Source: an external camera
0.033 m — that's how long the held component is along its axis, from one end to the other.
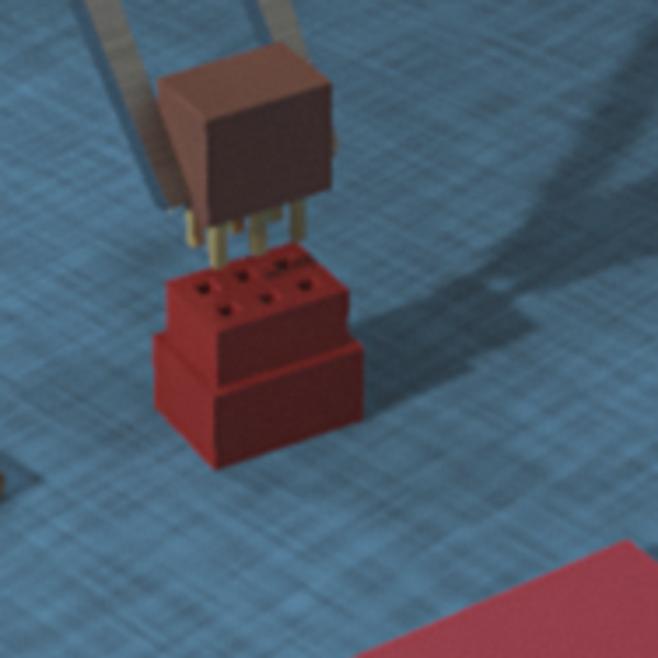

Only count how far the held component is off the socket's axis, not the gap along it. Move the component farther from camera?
No

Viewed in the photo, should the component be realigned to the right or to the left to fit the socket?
Right

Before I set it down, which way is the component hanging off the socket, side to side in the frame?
Left

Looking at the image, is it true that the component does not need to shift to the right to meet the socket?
No
